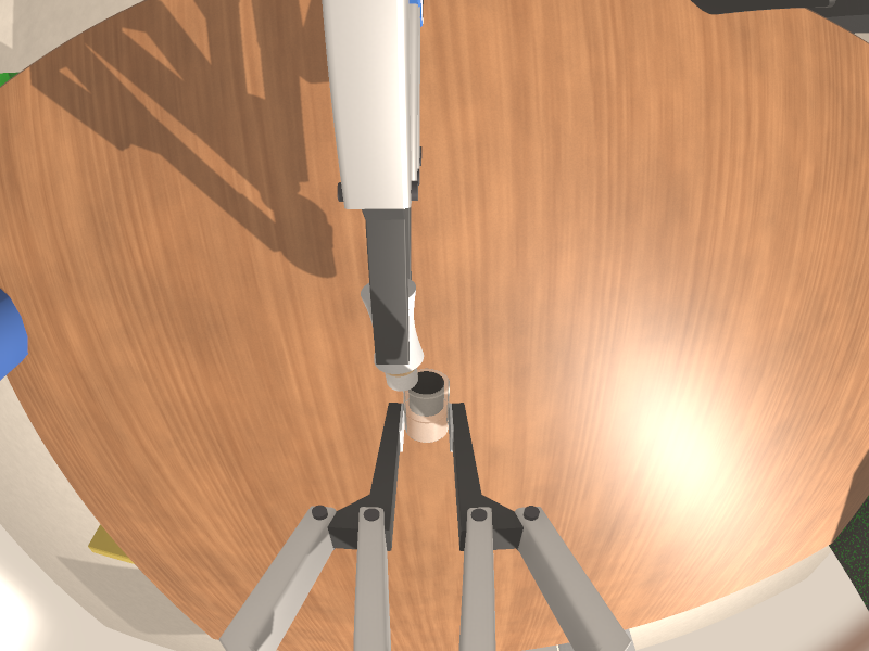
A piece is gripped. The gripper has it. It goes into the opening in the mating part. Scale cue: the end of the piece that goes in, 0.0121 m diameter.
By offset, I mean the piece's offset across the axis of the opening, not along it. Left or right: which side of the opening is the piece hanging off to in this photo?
left
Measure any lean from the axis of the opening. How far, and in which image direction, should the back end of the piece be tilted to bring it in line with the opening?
5° to the right
